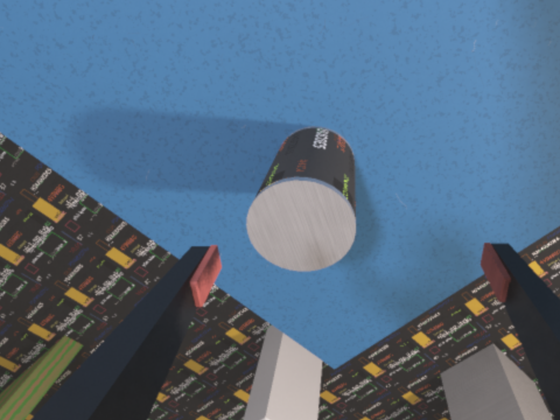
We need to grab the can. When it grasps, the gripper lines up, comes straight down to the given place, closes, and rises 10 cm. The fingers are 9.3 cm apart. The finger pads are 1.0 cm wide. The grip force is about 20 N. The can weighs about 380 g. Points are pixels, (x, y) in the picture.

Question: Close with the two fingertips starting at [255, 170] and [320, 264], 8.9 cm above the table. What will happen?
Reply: It's held firmly, and lifts cleanly.
